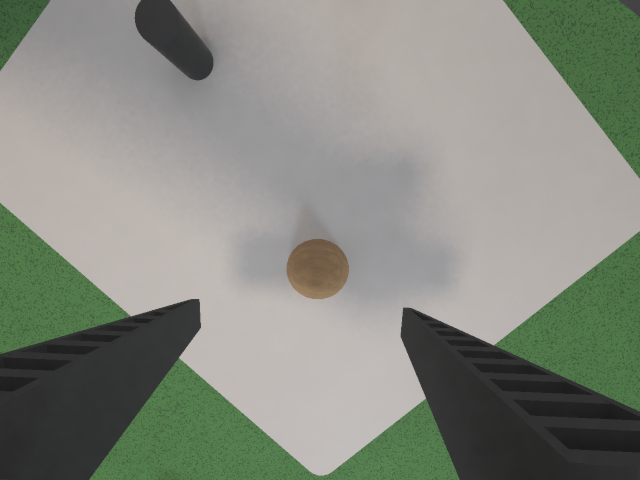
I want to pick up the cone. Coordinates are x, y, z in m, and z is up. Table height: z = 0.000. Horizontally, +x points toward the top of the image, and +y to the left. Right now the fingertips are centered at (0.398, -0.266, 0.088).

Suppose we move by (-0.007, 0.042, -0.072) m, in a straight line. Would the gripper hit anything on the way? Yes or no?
Yes
